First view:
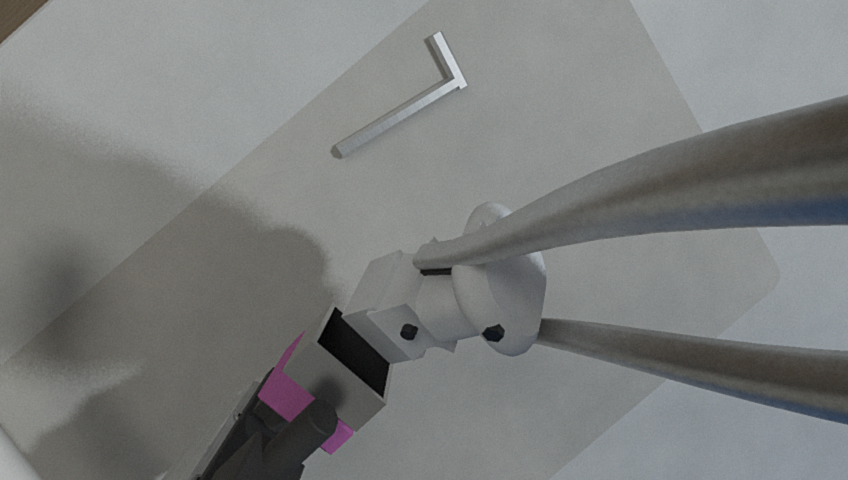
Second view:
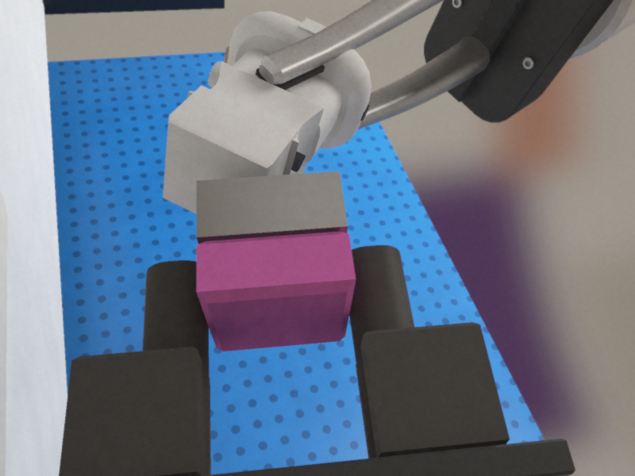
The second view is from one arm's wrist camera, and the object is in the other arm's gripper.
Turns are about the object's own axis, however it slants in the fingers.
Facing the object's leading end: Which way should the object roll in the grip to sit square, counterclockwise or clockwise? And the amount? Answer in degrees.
clockwise, 3°
